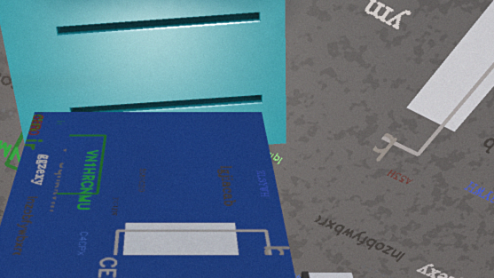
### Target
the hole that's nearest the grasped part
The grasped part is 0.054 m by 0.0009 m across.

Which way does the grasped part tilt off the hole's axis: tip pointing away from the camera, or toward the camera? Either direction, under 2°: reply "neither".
neither
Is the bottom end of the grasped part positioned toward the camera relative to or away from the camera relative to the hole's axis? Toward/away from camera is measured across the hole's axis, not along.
Away
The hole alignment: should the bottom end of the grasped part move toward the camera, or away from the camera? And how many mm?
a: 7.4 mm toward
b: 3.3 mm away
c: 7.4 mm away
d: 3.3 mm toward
a
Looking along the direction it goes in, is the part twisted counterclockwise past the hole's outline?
No.
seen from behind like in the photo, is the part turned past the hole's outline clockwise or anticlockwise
clockwise
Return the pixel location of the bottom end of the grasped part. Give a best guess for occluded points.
[148, 113]
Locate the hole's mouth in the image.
[158, 24]
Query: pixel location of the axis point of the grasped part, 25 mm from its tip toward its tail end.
[144, 178]
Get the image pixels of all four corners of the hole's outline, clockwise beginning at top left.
[56, 27], [259, 12], [259, 21], [58, 35]
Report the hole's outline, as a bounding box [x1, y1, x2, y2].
[56, 12, 259, 35]
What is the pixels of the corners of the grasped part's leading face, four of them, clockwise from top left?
[40, 111], [255, 111], [255, 114], [40, 114]
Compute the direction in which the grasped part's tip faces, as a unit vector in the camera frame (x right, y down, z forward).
[0.00, -0.46, 0.89]
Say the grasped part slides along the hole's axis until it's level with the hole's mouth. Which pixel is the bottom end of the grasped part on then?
[151, 47]
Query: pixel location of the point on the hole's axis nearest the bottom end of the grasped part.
[156, 86]
